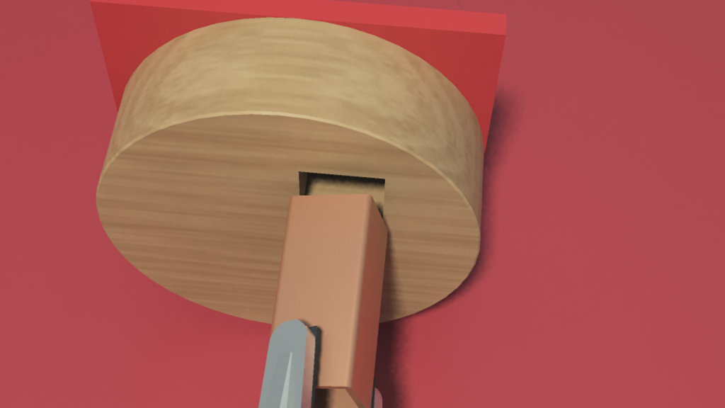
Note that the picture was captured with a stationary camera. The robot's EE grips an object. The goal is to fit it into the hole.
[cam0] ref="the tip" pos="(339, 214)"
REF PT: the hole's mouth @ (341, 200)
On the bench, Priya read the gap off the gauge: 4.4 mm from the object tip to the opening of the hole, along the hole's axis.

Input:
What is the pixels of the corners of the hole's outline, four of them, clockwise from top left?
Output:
(298, 171), (385, 178), (382, 227), (300, 219)
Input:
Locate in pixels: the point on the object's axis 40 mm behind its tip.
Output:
(320, 373)
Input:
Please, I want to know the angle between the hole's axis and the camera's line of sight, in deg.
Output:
55°
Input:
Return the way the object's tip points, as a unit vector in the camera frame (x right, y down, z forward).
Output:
[0.10, -0.88, 0.47]
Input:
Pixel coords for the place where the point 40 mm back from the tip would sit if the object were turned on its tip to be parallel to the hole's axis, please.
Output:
(320, 364)
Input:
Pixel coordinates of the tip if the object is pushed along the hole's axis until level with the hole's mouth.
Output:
(341, 200)
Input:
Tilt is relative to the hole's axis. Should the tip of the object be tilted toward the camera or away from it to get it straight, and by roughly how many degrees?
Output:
Away from the camera, 7°
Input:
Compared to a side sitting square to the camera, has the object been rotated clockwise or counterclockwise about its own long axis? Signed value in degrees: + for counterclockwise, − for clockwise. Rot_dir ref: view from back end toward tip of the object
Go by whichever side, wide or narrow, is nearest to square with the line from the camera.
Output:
17
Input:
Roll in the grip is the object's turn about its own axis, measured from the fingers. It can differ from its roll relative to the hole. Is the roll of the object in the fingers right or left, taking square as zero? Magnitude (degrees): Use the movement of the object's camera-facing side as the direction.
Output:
right, 16°
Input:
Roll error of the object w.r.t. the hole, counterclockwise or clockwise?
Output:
counterclockwise
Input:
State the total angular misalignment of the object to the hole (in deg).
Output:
7°
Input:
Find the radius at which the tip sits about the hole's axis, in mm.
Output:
0.0 mm
